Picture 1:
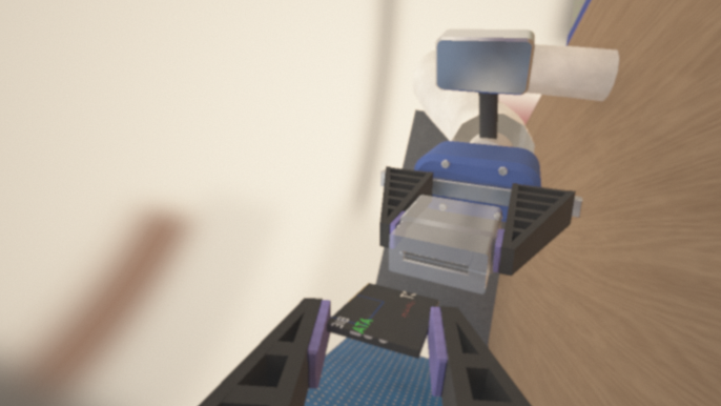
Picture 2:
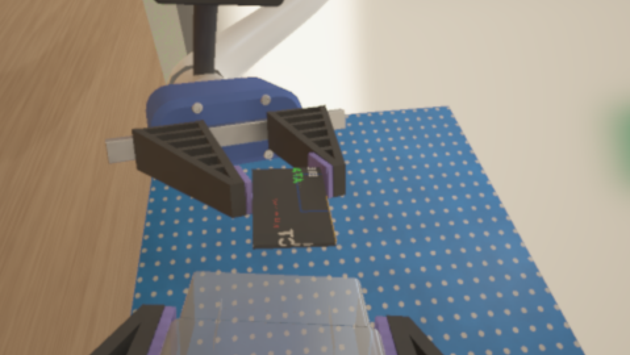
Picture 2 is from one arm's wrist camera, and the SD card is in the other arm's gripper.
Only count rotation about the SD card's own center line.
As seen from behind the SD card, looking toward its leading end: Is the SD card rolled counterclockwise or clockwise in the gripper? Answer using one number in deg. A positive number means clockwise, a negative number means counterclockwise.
4.0
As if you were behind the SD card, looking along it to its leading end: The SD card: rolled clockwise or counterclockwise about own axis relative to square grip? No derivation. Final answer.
clockwise
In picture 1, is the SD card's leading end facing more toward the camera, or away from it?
away
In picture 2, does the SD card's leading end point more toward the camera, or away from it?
toward
